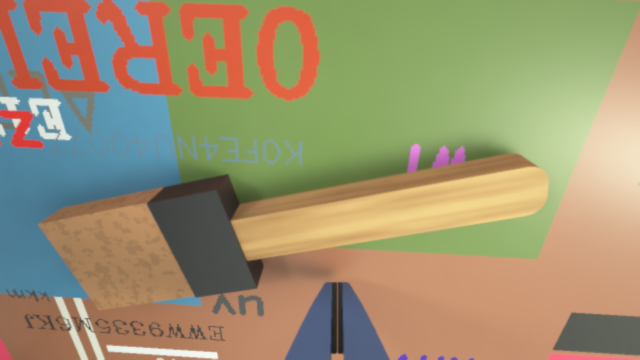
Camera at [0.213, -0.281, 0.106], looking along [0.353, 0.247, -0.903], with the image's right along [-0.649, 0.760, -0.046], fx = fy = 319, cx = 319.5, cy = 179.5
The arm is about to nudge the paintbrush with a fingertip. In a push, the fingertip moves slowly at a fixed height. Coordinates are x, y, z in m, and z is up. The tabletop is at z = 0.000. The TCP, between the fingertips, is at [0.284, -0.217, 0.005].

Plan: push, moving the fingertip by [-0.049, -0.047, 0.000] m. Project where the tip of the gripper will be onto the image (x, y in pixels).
[329, 123]

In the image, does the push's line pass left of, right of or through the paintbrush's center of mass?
Right of it

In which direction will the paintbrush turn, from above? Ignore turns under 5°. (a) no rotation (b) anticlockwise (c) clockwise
b

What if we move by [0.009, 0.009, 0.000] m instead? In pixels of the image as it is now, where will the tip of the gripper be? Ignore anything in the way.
[338, 307]
